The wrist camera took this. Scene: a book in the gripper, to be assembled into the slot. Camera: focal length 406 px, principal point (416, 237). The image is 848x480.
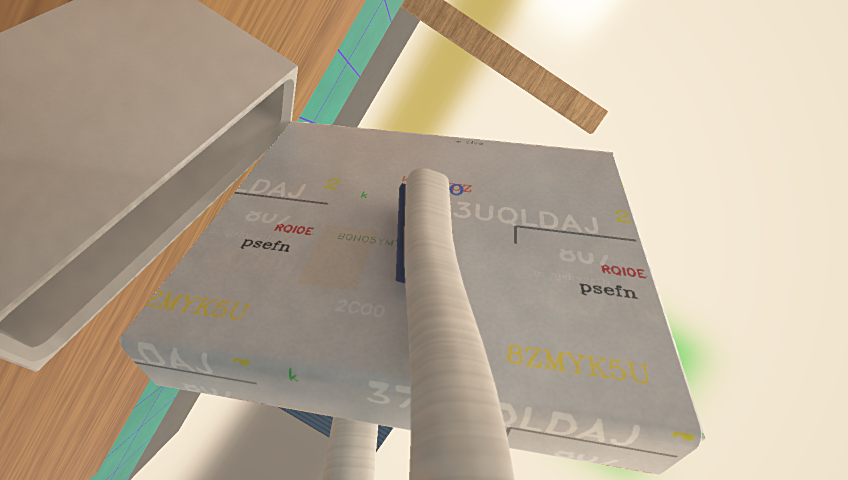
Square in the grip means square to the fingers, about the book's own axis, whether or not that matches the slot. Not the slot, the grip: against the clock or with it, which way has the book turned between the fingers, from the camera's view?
with
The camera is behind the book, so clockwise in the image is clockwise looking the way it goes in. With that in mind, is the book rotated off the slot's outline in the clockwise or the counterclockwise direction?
It's rotated off in the clockwise direction.
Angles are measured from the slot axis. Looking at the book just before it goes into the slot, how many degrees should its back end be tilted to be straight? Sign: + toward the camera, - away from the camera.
-15.3°
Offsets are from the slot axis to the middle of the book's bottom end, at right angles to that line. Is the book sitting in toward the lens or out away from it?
out
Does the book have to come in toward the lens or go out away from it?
in
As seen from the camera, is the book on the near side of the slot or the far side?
far
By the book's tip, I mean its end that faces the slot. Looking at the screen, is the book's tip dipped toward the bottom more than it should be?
Yes
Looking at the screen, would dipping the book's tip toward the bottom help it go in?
No
